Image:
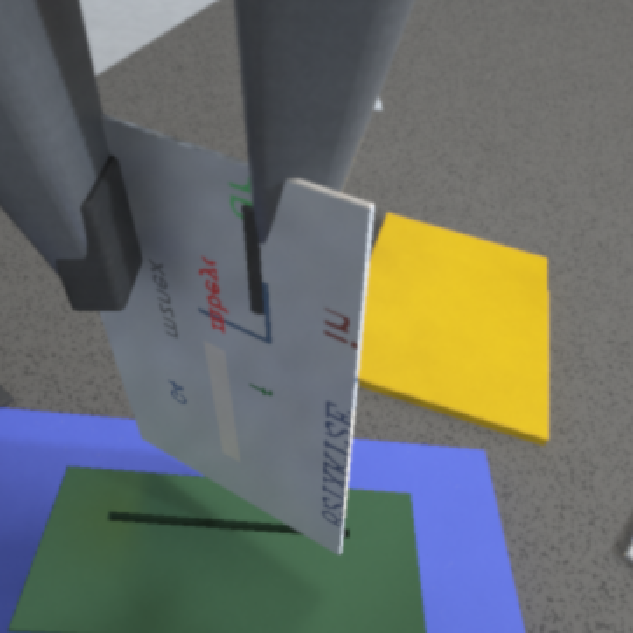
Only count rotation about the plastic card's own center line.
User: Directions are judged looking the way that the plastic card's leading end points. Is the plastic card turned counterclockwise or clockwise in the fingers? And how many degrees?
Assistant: clockwise, 29.8°
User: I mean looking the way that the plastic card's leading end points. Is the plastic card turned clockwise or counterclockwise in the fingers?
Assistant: clockwise
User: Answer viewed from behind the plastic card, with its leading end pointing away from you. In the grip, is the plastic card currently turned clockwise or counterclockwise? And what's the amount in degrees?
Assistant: clockwise, 29.8°
